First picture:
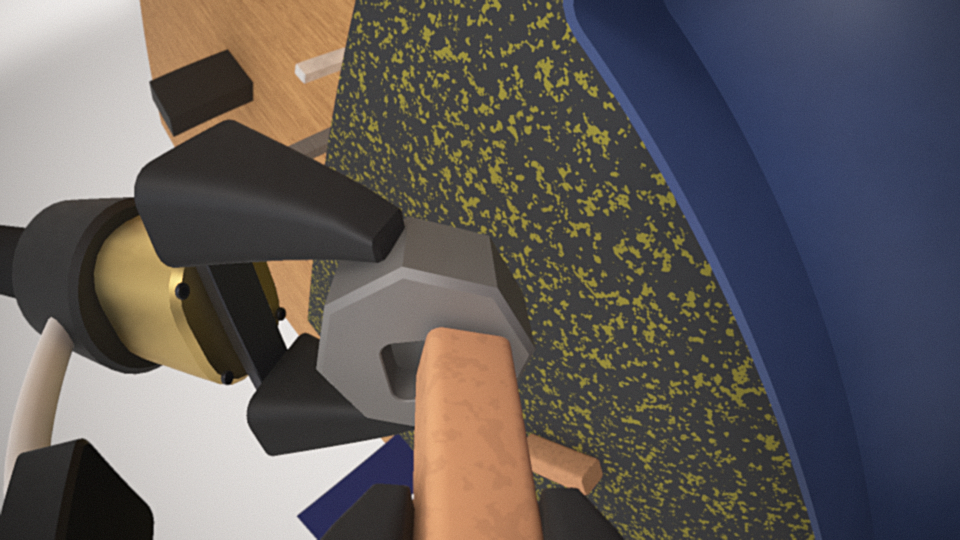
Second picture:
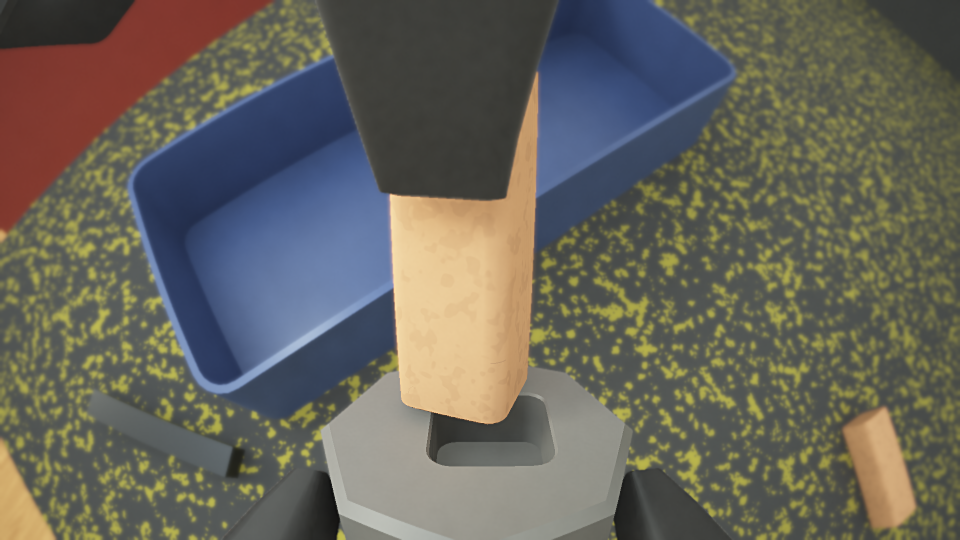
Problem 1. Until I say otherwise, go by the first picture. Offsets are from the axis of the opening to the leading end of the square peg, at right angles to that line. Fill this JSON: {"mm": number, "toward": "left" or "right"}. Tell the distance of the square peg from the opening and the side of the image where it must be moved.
{"mm": 8.2, "toward": "left"}
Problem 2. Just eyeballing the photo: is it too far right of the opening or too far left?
It's too far right.
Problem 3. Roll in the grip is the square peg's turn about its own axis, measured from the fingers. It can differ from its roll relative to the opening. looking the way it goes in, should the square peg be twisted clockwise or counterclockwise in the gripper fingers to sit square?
counterclockwise
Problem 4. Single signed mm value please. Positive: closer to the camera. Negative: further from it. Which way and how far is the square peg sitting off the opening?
5.4
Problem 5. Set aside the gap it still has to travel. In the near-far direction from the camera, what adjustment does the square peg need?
Move it farther from the camera.
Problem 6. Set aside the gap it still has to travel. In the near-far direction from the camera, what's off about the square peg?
It's too near the camera.
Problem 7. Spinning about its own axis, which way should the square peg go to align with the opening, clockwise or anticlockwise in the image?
It should go anticlockwise.
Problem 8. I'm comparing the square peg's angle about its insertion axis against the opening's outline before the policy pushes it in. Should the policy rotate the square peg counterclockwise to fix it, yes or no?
Yes.
